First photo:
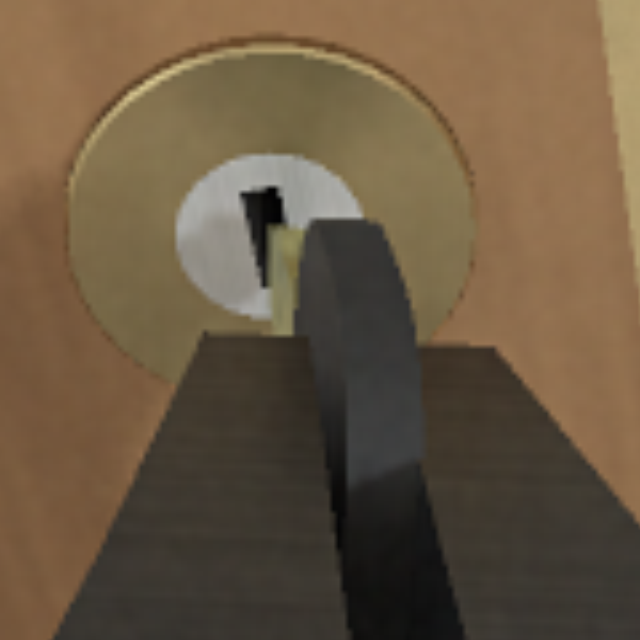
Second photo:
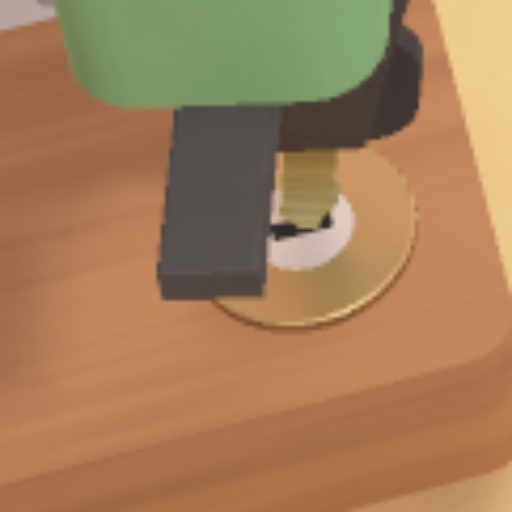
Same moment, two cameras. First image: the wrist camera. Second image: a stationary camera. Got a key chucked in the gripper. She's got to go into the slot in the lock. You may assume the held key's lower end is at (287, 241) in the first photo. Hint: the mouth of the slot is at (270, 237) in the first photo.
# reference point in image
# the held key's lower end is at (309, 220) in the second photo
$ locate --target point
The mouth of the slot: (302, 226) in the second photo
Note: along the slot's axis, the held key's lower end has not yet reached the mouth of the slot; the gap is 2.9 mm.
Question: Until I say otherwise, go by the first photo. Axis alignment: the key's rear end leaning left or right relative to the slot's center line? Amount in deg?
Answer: Right, 4.2°
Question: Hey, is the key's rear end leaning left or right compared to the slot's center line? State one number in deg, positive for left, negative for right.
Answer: -4.2
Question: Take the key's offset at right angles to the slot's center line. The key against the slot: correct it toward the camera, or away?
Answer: away
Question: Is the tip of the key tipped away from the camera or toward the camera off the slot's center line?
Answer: Away
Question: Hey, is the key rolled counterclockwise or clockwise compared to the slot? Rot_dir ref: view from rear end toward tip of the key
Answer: Clockwise
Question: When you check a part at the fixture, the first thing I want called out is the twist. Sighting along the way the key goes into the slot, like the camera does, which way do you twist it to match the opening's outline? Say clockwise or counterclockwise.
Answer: counterclockwise
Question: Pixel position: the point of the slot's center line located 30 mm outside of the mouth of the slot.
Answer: (273, 494)
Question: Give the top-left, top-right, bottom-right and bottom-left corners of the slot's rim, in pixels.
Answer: (239, 192), (278, 185), (300, 281), (262, 287)
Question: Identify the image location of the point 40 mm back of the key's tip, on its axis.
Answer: (353, 522)
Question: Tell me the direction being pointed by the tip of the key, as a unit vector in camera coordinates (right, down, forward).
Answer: [-0.05, -0.26, 0.96]
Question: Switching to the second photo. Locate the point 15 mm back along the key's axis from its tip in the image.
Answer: (313, 161)
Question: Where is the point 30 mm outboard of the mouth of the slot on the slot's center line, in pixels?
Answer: (273, 94)
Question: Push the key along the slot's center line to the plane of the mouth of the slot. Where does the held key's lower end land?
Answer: (312, 232)
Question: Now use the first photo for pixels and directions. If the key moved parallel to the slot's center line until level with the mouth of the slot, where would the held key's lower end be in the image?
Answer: (286, 221)
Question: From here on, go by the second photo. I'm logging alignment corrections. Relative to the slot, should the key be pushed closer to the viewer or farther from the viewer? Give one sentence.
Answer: It should be pushed farther from the viewer.
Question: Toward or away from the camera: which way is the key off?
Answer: Toward the camera
